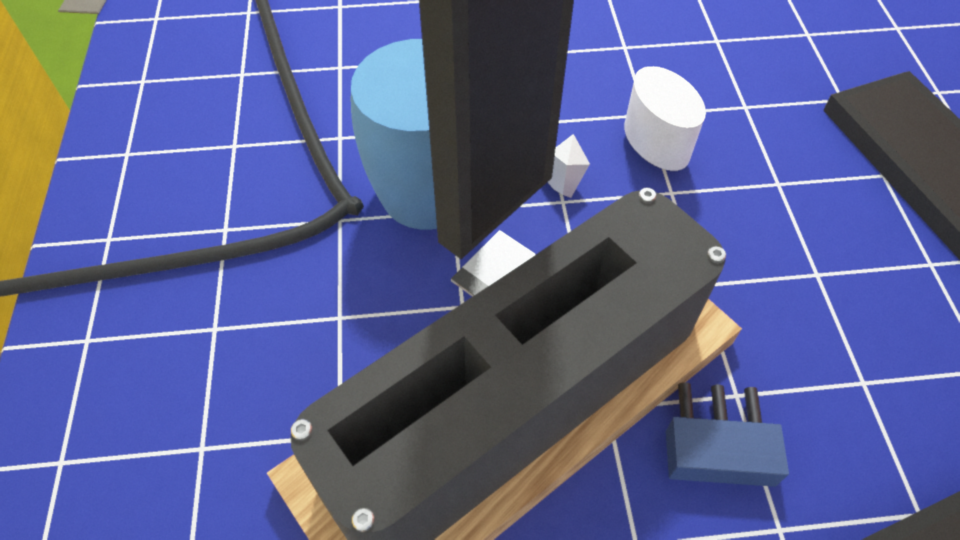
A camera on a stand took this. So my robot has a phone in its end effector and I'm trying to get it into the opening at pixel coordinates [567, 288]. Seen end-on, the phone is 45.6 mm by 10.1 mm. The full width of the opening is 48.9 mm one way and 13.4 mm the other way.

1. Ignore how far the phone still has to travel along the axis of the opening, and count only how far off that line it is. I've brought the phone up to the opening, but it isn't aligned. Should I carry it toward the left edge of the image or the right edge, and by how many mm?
The right edge, 25 mm
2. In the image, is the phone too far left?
Yes
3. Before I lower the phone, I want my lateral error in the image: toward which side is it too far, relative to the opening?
The left.
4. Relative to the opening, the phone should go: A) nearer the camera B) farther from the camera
A
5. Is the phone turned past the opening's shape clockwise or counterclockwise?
counterclockwise
